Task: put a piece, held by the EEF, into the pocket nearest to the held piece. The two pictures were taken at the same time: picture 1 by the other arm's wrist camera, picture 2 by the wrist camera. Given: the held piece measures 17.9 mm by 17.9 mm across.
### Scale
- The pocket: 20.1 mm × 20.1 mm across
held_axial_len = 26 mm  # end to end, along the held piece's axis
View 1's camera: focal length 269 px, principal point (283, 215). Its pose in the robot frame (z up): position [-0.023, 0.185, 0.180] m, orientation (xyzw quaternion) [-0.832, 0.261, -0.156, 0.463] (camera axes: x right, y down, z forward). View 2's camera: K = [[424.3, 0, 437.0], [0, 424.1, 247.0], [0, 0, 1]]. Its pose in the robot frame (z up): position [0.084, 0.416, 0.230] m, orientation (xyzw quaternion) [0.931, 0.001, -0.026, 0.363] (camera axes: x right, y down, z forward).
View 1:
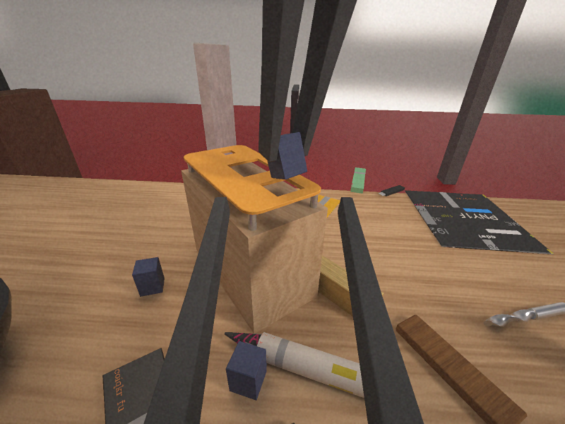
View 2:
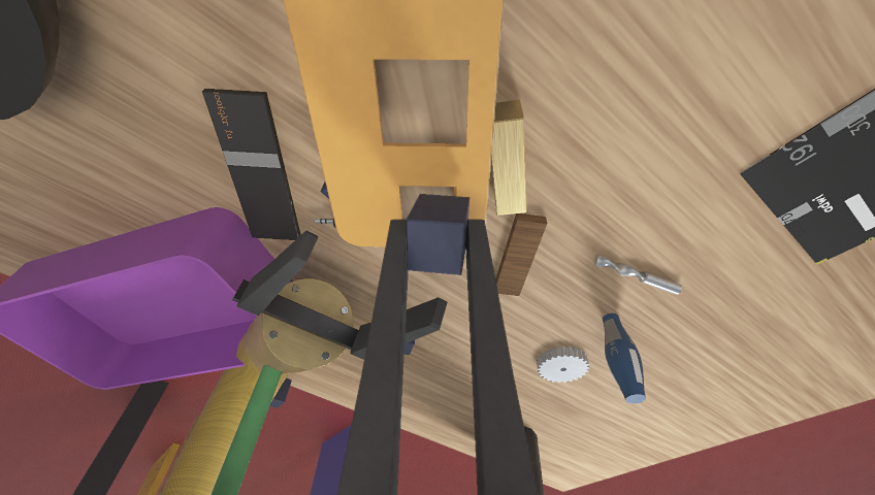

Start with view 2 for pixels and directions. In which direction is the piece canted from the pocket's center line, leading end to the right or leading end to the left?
right
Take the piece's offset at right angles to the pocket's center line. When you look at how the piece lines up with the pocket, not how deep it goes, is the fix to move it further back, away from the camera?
Yes
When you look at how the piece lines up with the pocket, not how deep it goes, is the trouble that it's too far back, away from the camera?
No
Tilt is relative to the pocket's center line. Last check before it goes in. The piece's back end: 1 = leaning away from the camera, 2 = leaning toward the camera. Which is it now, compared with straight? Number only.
2
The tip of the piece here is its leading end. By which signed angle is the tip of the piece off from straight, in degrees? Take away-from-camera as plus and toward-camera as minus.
+17°
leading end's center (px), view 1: (289, 175)
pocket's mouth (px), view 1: (281, 186)
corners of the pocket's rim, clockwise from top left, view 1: (261, 184), (285, 177), (302, 187), (277, 195)
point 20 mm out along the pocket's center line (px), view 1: (282, 157)
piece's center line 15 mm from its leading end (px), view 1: (284, 152)
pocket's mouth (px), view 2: (427, 210)
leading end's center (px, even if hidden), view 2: (443, 218)
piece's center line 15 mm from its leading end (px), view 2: (438, 234)
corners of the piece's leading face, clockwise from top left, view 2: (421, 194), (468, 198), (465, 241), (420, 237)
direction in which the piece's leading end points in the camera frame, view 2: [0.13, -0.42, 0.90]
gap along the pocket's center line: 6.0 mm
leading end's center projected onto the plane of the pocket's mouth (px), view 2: (444, 208)
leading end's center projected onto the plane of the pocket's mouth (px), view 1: (288, 183)
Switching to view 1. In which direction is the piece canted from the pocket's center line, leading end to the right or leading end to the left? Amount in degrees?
14° right
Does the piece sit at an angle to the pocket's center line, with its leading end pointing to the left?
no
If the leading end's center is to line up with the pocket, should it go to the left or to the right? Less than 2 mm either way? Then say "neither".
left
